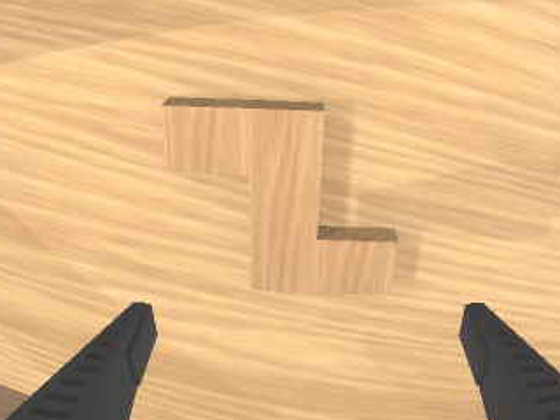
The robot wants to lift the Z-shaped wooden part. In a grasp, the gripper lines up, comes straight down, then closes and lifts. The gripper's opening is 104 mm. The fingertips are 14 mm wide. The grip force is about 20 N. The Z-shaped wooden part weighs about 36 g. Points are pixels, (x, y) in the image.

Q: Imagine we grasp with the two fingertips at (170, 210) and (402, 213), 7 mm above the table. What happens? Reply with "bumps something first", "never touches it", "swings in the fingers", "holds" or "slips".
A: holds
